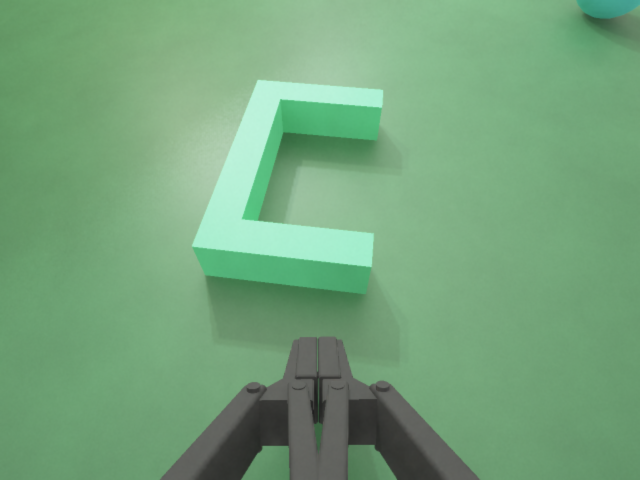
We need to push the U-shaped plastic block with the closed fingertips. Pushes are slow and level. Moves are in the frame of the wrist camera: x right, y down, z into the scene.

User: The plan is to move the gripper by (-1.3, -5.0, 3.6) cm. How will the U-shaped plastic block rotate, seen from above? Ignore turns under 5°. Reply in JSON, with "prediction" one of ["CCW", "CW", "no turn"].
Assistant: {"prediction": "no turn"}

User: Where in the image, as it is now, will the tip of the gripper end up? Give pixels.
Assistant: (293, 243)
